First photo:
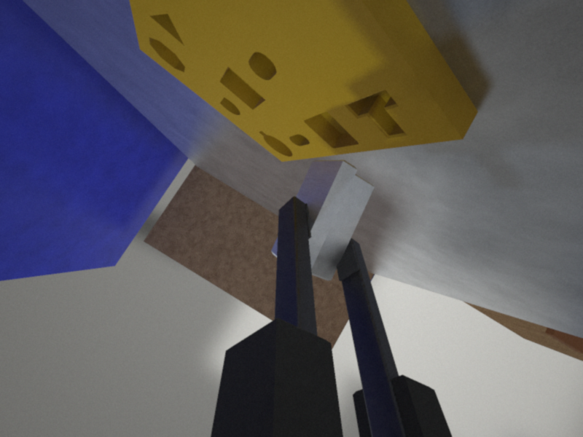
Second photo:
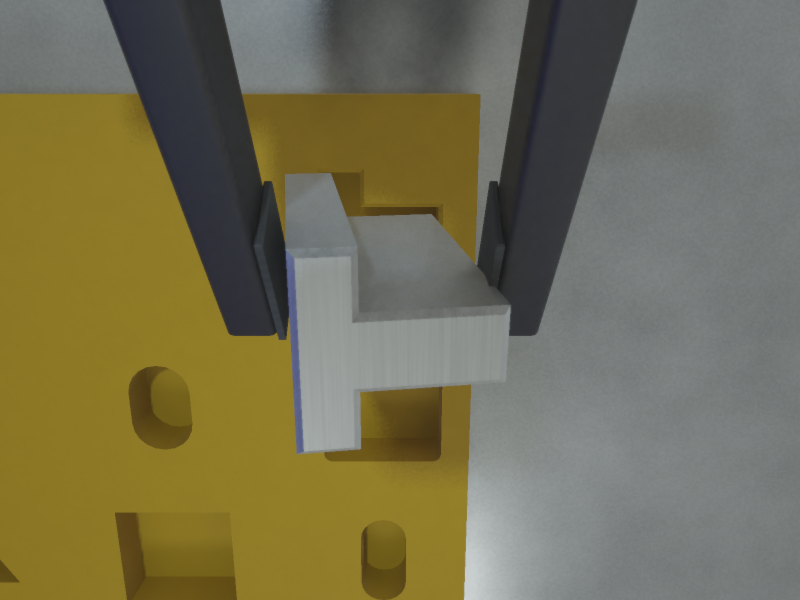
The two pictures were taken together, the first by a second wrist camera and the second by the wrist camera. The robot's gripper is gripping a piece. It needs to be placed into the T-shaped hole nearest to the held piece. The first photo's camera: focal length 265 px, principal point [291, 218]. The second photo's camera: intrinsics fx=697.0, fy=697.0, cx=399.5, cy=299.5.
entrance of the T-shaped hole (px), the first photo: [380, 118]
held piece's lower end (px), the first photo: [348, 172]
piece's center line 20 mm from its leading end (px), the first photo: [330, 211]
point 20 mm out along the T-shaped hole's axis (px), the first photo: [360, 151]
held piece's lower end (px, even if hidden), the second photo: [360, 242]
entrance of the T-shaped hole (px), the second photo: [380, 231]
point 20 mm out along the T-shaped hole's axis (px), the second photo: [378, 250]
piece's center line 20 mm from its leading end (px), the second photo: [373, 276]
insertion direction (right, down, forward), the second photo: [0.00, -0.29, 0.96]
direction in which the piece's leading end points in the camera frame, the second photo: [-0.15, -0.34, 0.93]
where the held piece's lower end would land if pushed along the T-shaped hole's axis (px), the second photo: [368, 210]
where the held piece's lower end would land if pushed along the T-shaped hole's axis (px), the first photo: [384, 112]
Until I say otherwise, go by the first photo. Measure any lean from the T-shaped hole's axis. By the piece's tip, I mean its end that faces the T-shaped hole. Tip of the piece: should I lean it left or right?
Right.
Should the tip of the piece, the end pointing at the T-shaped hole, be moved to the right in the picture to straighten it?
Yes
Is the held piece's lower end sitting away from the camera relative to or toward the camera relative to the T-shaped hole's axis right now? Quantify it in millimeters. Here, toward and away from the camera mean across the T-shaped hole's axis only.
5.6 mm toward
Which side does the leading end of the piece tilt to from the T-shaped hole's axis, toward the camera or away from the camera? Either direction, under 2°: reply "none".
toward
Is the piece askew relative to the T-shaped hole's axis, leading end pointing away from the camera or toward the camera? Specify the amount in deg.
7° toward
